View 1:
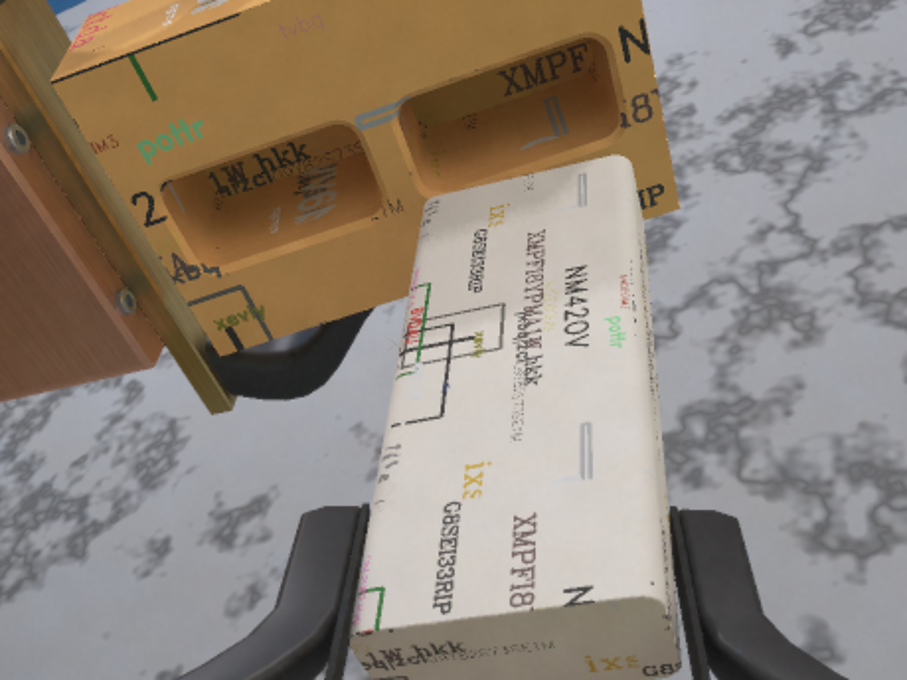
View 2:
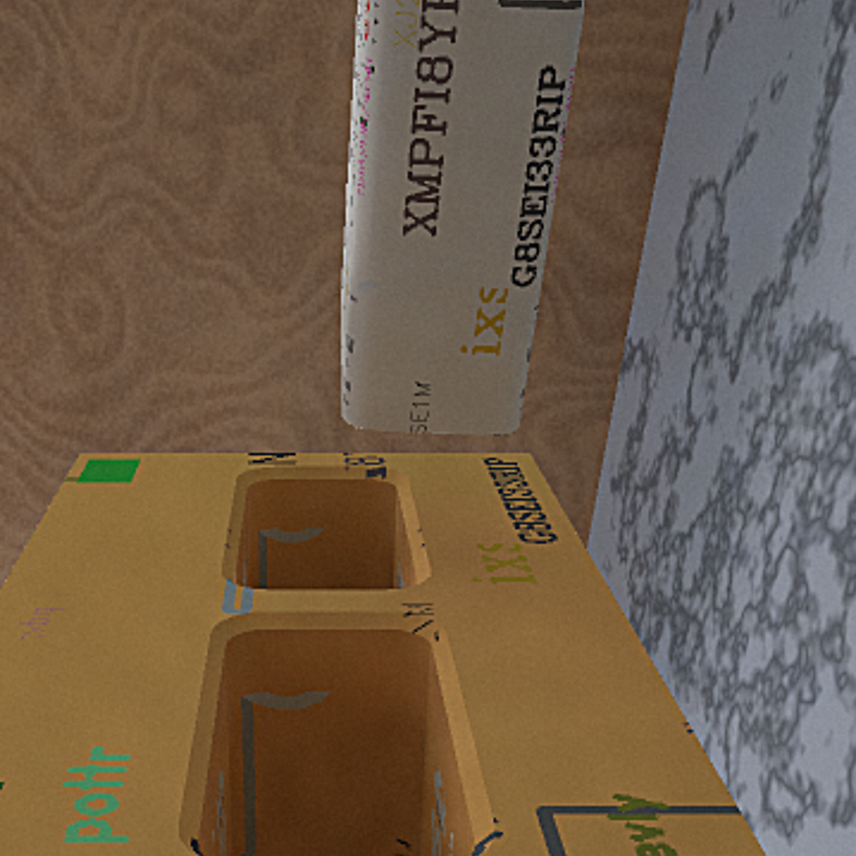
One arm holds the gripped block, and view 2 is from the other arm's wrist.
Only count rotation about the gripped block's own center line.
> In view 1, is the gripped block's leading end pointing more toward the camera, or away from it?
away
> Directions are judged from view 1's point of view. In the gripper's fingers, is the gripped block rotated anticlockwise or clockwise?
anticlockwise
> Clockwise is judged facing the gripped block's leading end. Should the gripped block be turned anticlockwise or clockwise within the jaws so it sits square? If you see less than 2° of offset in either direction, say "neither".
anticlockwise
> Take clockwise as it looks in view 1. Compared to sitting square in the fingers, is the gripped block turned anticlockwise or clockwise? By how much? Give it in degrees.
anticlockwise, 15.4°
